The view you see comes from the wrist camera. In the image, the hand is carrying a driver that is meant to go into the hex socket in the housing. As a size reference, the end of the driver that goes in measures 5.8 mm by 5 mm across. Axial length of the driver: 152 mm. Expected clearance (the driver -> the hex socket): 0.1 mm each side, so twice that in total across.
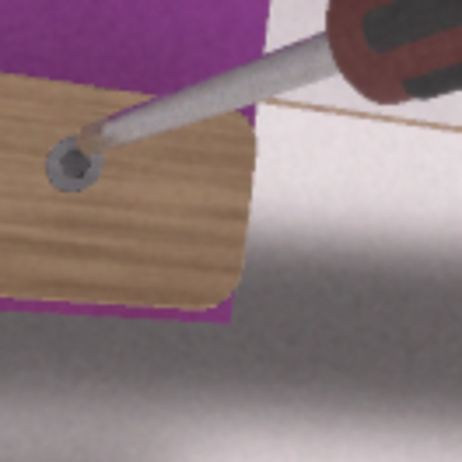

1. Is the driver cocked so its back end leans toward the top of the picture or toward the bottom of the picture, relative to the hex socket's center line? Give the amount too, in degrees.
Up, 4°

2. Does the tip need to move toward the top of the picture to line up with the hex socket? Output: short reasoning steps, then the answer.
Tip at (90, 140), hex socket at (75, 163)
Gap along the axis ≈ 20.7 mm
Pushed straight in, it lands at (70, 154)
Its miss has a component of 8.3 px toward the top of the picture
Scale that way ≈ 5.55 px/mm
Offset = 8.3 / 5.55 = 1.5 mm
Answer: No

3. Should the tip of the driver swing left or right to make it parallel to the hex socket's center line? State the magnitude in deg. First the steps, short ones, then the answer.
Tip at (90, 140)
50 mm back along its center line: (259, 78)
If it were straight, that would be at (162, 91)
The difference has a component of 99.4 px right
At about 7.31 px/mm, that's 99.4 / 7.31 = 13.6 mm
Its back end leans asin(13.6 / 50) = 16° that way, so its tip points left
Answer: Right, 16°

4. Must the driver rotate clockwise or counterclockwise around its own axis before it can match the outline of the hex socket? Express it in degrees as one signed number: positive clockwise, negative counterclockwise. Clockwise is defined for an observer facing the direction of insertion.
17
